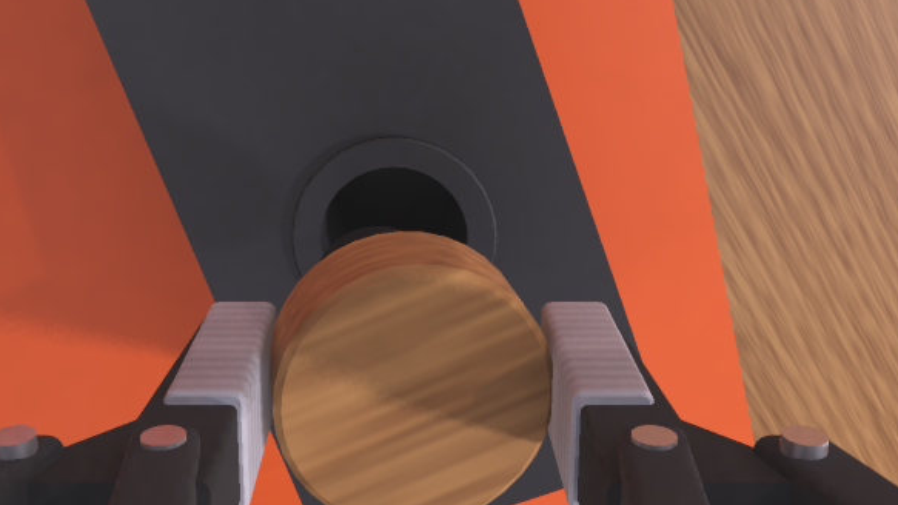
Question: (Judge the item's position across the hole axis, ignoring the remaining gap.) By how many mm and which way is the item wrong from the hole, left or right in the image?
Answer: 2.6 mm left

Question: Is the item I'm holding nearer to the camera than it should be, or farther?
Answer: It's farther than it should be.

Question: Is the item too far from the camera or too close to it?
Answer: Too far from the camera, by 3.6 mm.

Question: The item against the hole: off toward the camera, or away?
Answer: away

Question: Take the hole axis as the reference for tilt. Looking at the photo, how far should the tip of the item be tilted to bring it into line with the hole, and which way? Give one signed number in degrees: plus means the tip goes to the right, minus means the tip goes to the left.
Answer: 8.8°

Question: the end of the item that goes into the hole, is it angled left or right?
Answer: left

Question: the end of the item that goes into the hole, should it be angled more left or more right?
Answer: right
